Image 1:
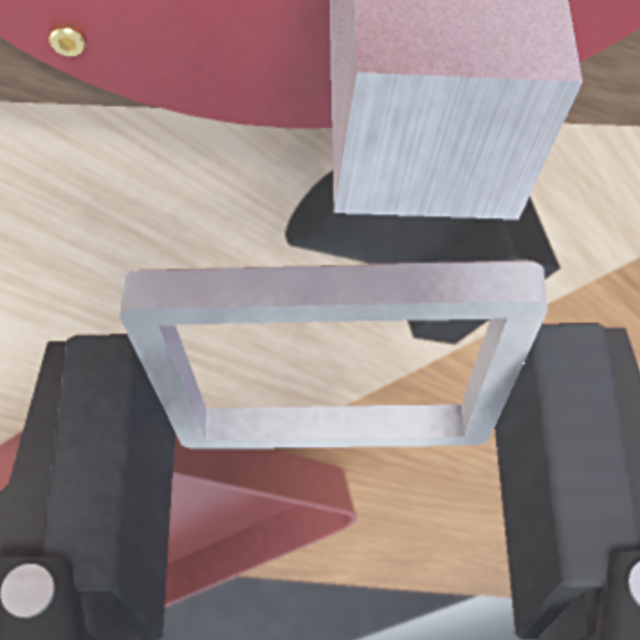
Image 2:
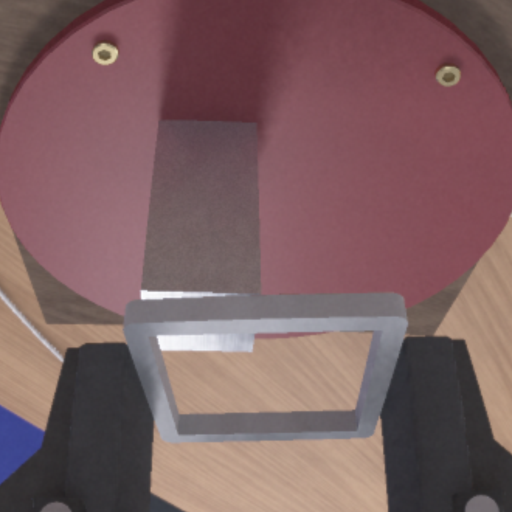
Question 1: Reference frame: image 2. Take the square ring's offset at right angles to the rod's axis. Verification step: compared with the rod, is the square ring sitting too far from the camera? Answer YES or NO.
NO

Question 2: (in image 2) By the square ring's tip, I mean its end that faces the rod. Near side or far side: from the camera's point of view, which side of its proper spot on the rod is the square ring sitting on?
Near side

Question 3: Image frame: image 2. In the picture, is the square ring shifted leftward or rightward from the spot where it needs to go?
It's shifted rightward.

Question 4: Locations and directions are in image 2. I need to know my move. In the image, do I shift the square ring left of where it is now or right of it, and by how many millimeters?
Left of it, 11.3 mm

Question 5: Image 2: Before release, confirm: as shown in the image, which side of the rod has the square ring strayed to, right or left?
Right

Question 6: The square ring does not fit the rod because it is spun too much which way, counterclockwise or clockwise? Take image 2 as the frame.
counterclockwise

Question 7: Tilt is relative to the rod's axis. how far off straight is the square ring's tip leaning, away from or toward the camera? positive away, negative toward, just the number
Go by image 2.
+3.5°

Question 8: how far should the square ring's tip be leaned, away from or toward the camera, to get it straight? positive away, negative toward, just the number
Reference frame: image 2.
-3.5°
